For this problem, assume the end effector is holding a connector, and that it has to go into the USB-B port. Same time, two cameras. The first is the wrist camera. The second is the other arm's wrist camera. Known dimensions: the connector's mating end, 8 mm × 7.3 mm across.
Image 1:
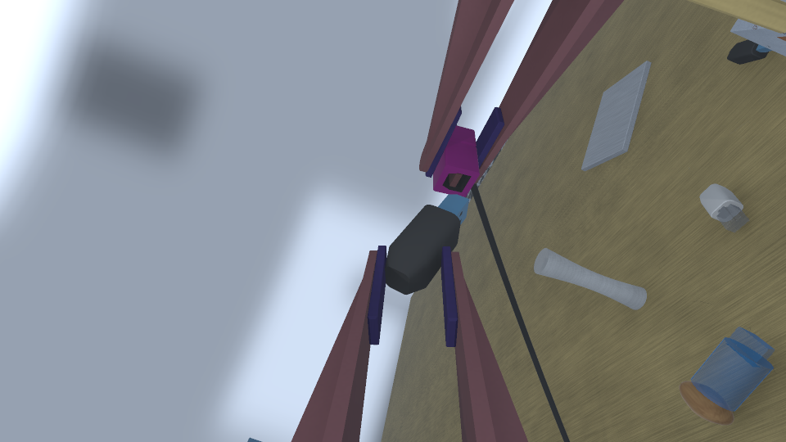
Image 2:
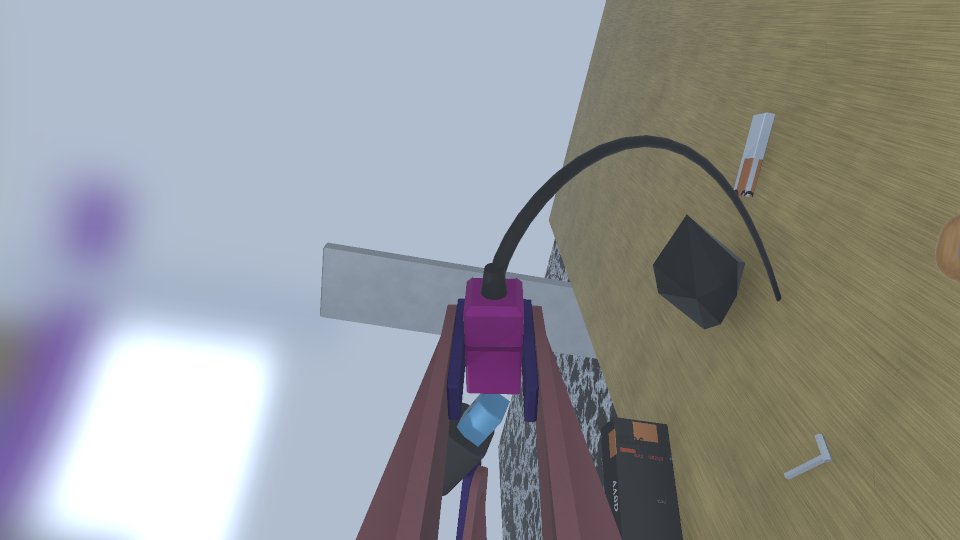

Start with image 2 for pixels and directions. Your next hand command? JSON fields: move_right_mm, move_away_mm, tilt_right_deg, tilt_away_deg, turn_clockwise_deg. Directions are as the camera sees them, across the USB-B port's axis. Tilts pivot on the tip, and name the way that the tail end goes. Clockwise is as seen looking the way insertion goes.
{"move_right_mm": -0.2, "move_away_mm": 0.0, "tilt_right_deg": 30, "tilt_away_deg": -2, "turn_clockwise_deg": 18}
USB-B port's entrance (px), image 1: (455, 182)
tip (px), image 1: (457, 204)
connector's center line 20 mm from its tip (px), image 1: (428, 240)
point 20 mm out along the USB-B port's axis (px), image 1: (459, 227)
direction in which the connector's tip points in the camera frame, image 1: [0.54, -0.58, 0.61]
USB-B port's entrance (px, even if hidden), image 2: (493, 373)
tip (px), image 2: (494, 402)
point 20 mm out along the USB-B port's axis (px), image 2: (493, 428)
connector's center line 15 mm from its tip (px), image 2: (465, 434)
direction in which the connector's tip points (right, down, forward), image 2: [0.49, -0.70, -0.52]
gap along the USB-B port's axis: 10.1 mm
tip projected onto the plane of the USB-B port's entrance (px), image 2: (494, 373)
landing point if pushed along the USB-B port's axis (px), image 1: (456, 182)
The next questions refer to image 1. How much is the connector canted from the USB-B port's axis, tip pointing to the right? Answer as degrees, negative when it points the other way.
28
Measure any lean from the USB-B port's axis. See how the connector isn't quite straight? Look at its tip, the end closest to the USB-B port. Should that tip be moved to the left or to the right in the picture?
Left
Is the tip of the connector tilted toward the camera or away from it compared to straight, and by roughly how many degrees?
Away from the camera, 13°
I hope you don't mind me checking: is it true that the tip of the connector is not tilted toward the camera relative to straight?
Yes
